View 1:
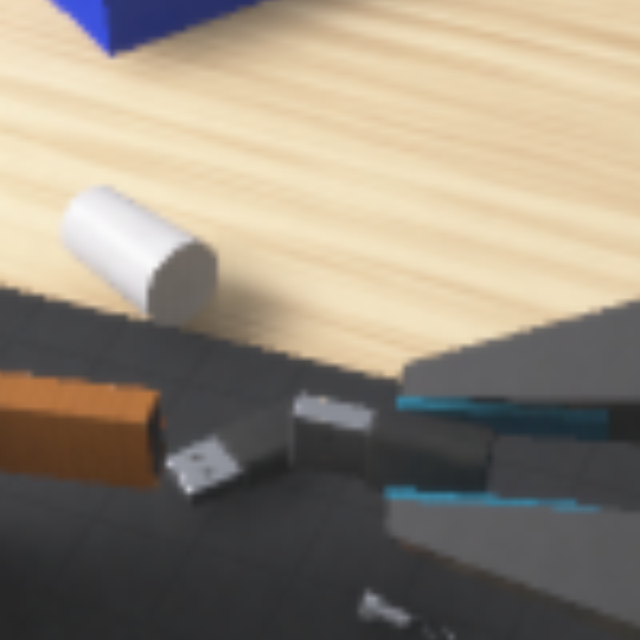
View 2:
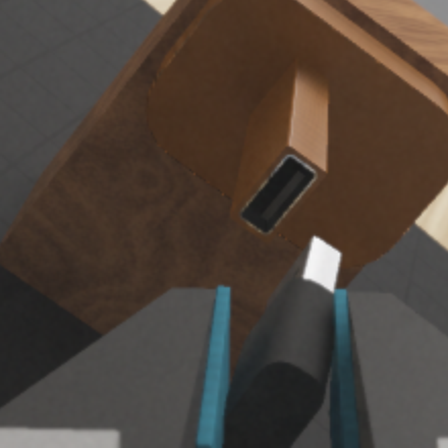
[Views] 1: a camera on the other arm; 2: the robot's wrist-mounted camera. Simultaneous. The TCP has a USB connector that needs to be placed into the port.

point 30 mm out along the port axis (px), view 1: [345, 463]
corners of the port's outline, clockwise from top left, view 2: [289, 154], [316, 174], [266, 234], [239, 215]
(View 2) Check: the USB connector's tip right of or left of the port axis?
right
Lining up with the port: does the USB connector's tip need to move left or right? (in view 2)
left
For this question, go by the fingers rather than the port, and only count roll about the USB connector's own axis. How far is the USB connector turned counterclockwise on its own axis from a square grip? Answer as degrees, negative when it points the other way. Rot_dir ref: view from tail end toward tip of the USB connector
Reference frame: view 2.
-30
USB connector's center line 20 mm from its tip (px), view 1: [422, 457]
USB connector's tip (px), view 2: [304, 276]
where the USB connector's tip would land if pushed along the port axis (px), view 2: [308, 206]
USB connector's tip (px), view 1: [295, 428]
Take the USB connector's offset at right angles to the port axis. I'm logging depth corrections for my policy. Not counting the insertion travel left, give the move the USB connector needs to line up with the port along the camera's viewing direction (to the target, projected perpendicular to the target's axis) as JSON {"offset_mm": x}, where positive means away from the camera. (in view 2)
{"offset_mm": -1}
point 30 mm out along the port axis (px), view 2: [265, 297]
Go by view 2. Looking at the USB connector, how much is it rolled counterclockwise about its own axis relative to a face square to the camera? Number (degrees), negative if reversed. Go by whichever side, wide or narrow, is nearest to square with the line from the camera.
-19
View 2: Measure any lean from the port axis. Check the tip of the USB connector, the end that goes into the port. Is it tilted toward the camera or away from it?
Toward the camera
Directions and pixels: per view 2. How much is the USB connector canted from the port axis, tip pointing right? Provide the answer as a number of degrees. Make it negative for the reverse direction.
6
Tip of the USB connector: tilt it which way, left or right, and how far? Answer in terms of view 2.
6° to the left
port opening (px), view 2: [277, 195]
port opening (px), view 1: [156, 441]
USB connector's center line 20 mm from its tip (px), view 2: [282, 364]
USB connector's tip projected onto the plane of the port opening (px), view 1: [163, 413]
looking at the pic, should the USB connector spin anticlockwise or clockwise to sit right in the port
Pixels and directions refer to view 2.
clockwise
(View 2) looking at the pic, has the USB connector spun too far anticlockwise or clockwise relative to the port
anticlockwise
